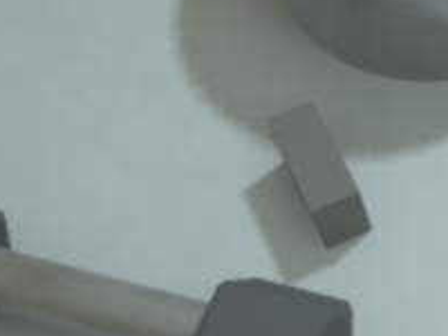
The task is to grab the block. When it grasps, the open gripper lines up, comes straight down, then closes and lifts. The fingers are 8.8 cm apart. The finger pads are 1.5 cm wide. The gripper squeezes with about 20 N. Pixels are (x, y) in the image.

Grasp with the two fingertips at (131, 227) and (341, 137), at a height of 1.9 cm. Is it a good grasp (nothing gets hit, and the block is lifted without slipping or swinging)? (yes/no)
yes
